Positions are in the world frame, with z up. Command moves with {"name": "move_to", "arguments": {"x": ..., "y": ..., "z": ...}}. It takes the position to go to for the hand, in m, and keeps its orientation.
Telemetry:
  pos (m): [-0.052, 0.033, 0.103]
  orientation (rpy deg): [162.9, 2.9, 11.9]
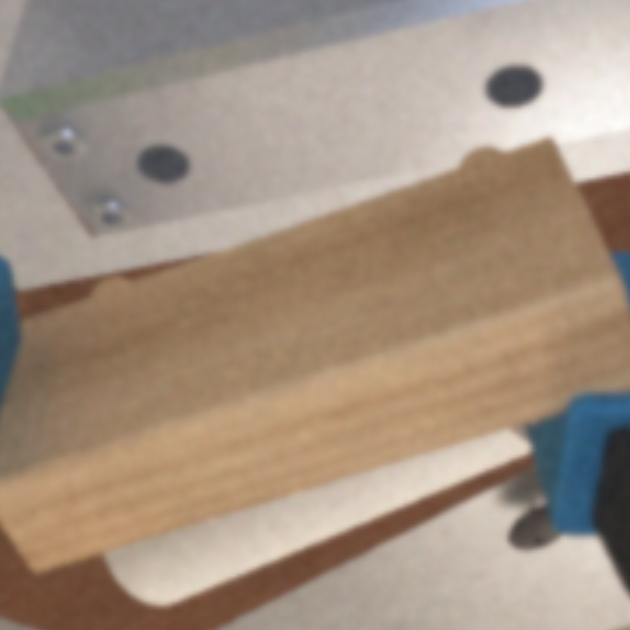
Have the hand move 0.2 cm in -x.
{"name": "move_to", "arguments": {"x": -0.054, "y": 0.033, "z": 0.103}}

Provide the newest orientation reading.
[162.9, 2.9, 11.9]

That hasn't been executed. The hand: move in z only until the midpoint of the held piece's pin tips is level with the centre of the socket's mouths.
{"name": "move_to", "arguments": {"x": -0.052, "y": 0.033, "z": 0.090}}
